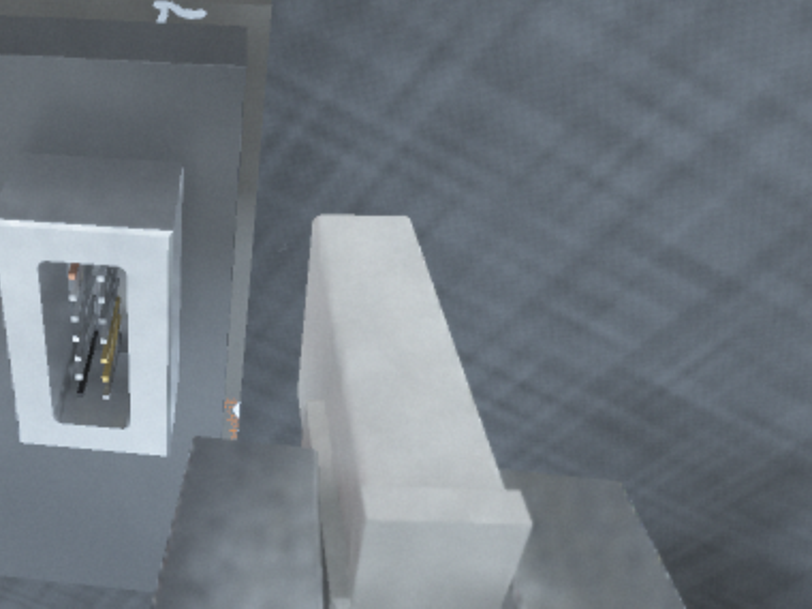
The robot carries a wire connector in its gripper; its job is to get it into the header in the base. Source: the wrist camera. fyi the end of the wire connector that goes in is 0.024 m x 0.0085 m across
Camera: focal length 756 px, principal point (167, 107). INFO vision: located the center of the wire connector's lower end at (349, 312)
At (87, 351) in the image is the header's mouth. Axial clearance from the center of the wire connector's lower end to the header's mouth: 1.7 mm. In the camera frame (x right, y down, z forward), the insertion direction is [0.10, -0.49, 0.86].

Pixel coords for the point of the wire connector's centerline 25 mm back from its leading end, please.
(406, 588)
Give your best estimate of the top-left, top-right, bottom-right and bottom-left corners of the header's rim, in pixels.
(36, 260), (126, 266), (130, 429), (53, 422)
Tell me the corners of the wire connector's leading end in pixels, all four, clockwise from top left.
(312, 212), (411, 213), (379, 396), (296, 394)
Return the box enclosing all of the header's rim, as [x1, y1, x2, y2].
[36, 260, 130, 429]
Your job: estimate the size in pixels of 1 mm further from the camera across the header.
6.6
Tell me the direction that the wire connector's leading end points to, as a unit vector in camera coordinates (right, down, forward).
[0.05, -0.51, 0.86]
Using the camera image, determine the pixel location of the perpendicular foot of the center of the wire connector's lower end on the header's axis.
(83, 363)
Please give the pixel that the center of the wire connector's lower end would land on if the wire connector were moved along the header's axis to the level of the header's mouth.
(347, 299)
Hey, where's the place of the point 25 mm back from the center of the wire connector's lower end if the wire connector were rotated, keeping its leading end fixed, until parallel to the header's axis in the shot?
(389, 583)
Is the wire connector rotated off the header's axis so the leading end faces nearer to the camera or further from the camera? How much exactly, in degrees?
nearer, 1 degree
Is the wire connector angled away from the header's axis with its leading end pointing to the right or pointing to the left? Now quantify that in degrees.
left, 3 degrees
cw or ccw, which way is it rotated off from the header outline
ccw
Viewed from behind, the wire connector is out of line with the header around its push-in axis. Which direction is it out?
Counterclockwise
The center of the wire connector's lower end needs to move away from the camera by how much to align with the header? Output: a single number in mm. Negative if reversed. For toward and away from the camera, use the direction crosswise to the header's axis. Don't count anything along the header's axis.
10.5
